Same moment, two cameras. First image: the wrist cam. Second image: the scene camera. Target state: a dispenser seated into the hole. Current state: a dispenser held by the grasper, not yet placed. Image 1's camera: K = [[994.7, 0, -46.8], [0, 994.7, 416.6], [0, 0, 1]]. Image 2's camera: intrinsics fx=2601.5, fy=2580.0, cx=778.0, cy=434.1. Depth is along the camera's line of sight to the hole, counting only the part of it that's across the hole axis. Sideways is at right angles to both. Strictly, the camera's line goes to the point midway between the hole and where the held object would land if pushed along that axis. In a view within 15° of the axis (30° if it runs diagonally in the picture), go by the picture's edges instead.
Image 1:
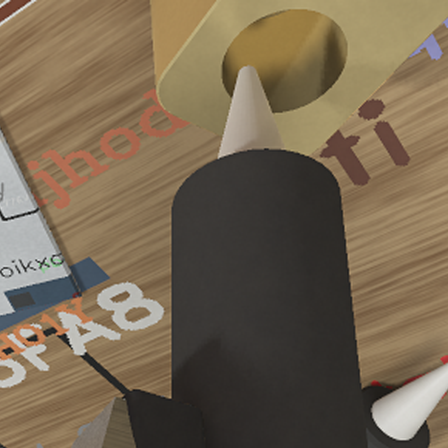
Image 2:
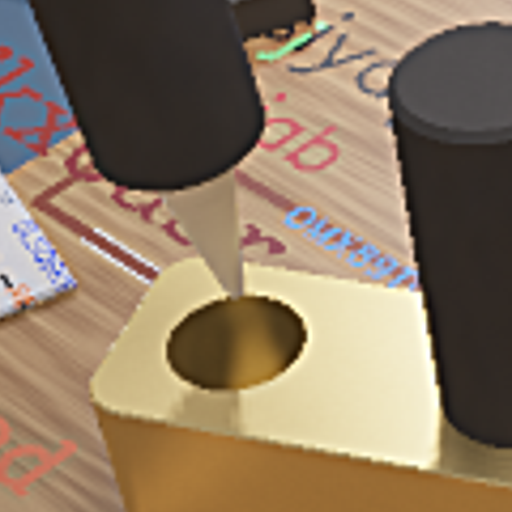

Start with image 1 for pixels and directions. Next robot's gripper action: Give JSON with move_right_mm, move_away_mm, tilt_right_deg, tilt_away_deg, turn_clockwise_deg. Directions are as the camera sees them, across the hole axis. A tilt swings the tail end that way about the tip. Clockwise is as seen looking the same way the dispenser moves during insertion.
{"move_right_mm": 4.7, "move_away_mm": 2.6, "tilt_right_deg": 4, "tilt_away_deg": -4, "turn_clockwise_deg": 0}
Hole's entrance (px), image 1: (283, 63)
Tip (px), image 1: (247, 72)
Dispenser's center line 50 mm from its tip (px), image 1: (263, 387)
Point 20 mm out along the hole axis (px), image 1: (301, 161)
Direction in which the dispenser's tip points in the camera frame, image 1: [0.11, -0.87, 0.49]
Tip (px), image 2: (236, 291)
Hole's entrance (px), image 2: (236, 342)
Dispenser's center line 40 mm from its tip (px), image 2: (136, 17)
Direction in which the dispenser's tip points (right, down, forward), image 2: [0.12, 0.70, 0.70]
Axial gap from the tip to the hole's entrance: 3.2 mm
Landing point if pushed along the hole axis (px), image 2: (241, 311)
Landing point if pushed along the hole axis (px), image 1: (245, 58)
